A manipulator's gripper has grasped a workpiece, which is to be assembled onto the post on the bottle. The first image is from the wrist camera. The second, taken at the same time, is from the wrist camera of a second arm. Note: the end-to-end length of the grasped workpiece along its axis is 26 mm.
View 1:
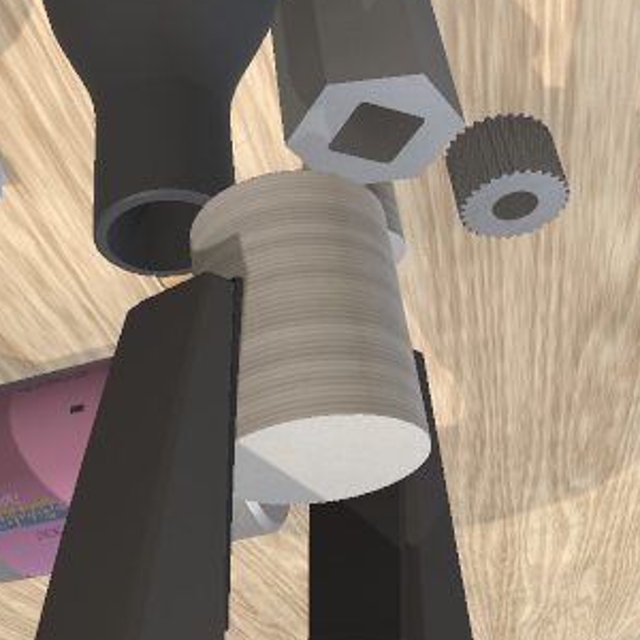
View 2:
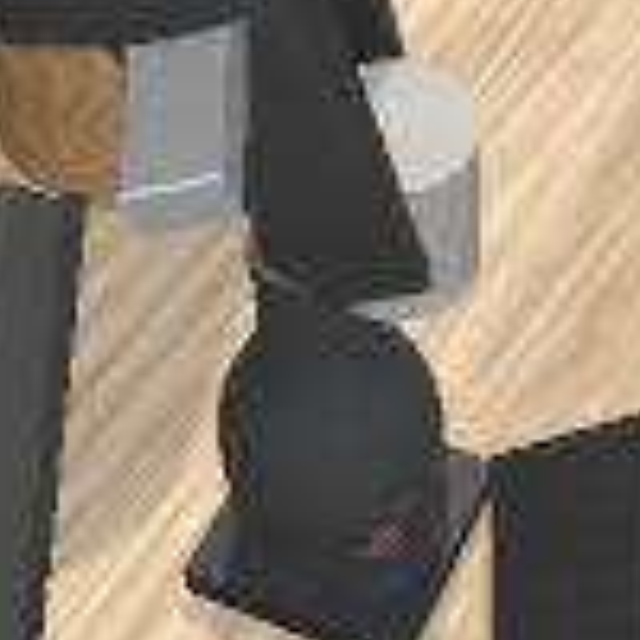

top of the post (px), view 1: [166, 237]
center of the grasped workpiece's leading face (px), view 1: [288, 231]
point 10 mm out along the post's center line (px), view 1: [170, 316]
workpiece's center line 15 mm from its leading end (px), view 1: [305, 357]
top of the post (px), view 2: [307, 240]
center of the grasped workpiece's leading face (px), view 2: [400, 258]
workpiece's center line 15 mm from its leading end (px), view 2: [396, 184]
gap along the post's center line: 3.9 mm
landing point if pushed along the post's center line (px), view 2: [401, 276]
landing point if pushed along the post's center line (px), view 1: [284, 201]

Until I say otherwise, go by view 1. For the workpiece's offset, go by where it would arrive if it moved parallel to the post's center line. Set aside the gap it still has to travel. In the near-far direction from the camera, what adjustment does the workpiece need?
Move it farther from the camera.

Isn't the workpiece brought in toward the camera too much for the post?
Yes

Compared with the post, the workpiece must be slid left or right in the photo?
Left

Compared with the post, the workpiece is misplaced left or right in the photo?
Right

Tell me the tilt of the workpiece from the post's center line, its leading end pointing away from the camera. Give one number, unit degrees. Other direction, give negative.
0

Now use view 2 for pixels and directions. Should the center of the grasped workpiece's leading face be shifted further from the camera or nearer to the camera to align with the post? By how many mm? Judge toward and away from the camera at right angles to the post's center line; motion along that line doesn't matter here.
7.3 mm further

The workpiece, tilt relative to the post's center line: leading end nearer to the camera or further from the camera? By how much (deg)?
0 deg

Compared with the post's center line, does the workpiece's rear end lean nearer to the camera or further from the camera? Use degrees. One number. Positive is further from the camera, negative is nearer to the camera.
0
